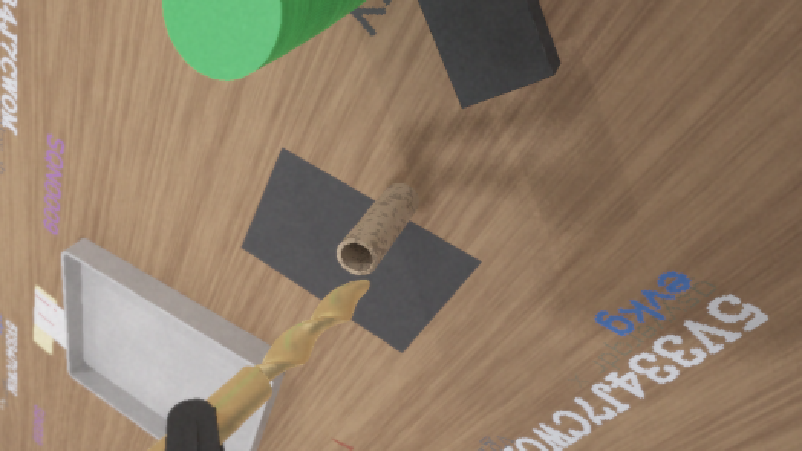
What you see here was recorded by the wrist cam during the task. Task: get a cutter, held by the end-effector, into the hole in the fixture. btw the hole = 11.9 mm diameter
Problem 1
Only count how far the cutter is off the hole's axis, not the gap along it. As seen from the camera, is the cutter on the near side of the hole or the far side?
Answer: far

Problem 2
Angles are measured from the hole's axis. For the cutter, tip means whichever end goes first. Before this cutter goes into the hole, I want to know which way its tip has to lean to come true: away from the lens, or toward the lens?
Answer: Toward the lens

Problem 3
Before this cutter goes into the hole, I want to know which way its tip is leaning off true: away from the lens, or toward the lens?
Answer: Away from the lens

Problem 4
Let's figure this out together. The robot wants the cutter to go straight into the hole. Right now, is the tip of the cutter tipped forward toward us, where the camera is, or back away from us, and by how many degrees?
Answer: Back away from us, 2.4 degrees.

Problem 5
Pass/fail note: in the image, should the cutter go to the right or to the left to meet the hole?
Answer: To the left

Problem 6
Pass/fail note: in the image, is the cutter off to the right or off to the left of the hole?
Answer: Off to the right

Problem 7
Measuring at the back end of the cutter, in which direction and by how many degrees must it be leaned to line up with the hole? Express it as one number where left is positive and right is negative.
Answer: -7.3°

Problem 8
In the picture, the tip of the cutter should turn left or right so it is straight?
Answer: left
